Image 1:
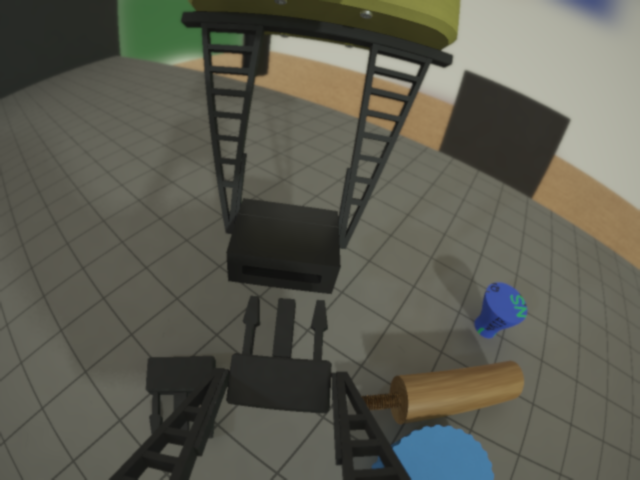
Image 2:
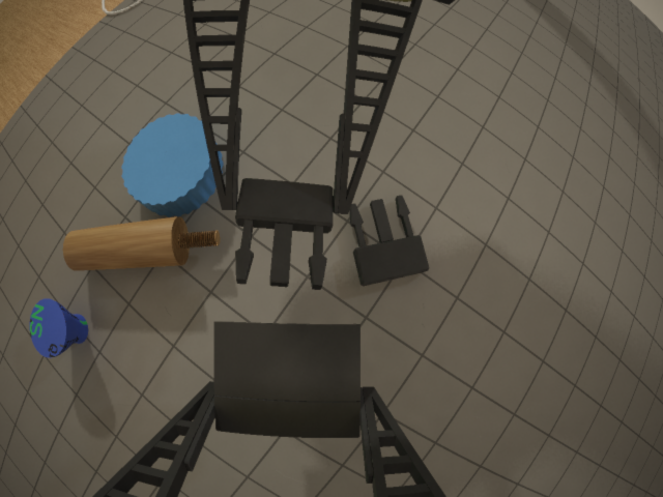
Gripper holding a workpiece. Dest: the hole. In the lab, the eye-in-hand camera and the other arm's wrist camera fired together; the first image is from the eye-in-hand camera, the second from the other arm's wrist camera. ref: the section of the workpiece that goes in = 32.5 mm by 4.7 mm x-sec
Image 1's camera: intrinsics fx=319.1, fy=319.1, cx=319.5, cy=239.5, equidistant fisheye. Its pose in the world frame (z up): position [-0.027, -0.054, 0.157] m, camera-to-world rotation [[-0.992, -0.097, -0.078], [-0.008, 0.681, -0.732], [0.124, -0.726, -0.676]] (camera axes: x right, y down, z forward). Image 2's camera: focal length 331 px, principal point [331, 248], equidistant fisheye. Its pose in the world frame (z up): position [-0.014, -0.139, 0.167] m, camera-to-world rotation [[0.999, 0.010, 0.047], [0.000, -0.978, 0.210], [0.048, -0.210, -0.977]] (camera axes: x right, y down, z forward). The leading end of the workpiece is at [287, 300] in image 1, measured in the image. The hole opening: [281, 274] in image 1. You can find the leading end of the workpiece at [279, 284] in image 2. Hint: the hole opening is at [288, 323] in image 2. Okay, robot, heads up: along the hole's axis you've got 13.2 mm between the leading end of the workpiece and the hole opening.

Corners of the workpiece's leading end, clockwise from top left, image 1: [249, 295], [325, 300], [325, 304], [252, 299]
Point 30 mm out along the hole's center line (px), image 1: [274, 337]
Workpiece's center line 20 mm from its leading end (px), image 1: [282, 350]
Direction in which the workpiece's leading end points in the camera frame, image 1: [0.05, -0.85, 0.52]
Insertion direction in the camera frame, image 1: [0.01, -0.69, 0.73]
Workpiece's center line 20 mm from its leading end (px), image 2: [283, 233]
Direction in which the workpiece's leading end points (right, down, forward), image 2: [0.00, 0.88, -0.47]
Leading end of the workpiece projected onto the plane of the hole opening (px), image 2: [278, 323]
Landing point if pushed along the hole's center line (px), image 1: [289, 274]
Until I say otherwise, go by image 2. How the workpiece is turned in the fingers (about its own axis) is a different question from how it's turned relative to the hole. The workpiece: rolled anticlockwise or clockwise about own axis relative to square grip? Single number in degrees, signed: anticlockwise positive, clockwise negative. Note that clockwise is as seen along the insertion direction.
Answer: 1
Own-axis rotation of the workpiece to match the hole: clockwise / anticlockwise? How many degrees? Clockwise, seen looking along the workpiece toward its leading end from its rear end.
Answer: 10° clockwise
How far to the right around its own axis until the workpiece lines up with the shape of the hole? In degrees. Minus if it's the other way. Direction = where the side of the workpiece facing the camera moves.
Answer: -10
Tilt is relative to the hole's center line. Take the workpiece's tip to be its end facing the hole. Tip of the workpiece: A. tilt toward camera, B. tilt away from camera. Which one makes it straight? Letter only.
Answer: B
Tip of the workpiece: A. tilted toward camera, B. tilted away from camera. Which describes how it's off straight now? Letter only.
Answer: A
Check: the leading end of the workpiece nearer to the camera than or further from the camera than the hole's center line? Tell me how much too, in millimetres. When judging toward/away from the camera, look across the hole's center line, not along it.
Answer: 0.4 mm nearer
